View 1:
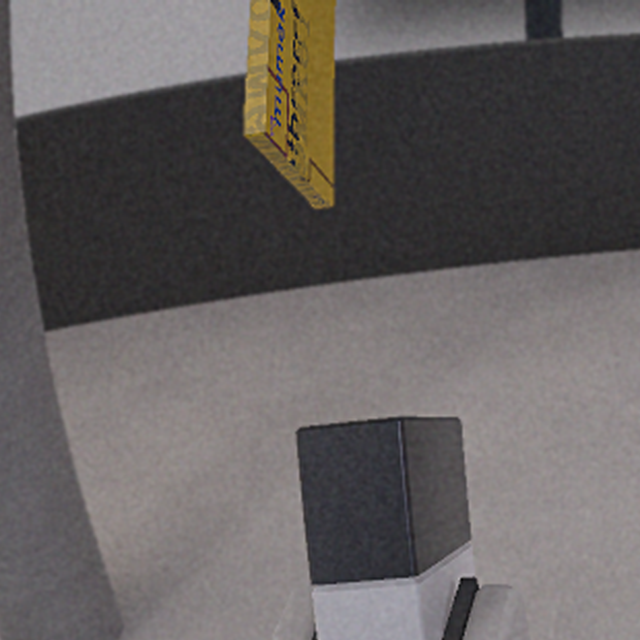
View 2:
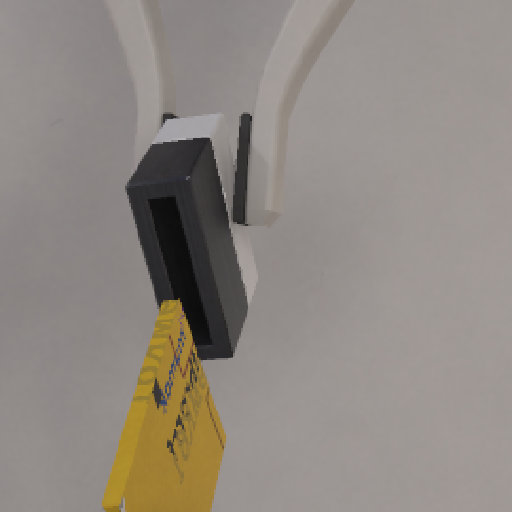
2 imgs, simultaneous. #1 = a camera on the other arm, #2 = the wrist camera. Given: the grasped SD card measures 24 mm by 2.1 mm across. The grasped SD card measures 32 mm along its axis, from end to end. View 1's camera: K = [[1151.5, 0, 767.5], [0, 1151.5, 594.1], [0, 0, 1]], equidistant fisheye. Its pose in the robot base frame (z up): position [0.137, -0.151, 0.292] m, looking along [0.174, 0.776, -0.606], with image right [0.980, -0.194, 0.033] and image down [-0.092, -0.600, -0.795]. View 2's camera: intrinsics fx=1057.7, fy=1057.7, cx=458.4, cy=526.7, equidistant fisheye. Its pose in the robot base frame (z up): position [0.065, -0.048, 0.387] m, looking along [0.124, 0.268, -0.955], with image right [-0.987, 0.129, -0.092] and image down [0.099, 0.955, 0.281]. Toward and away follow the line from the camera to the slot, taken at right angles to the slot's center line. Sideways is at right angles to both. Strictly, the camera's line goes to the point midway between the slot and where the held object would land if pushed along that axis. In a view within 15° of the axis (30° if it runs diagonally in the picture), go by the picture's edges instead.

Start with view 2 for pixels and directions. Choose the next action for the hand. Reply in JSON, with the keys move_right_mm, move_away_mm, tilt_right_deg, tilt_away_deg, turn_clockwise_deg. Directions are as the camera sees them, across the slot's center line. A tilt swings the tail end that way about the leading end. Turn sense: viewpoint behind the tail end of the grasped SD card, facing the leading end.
{"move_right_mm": -6.8, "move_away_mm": 5.0, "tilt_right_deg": -3, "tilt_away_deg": -5, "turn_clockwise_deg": 0}
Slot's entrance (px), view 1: [388, 421]
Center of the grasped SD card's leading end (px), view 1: [292, 175]
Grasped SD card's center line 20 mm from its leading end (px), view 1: [297, 1]
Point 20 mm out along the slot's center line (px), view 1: [376, 222]
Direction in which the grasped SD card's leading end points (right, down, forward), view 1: [0.08, 1.00, 0.05]
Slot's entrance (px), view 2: [180, 276]
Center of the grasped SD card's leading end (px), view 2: [196, 371]
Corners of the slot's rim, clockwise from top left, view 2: [147, 200], [174, 197], [212, 346], [187, 348]
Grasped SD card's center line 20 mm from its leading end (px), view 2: [166, 491]
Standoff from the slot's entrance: 26 mm
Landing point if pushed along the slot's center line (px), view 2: [233, 266]
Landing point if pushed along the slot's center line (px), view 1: [306, 429]
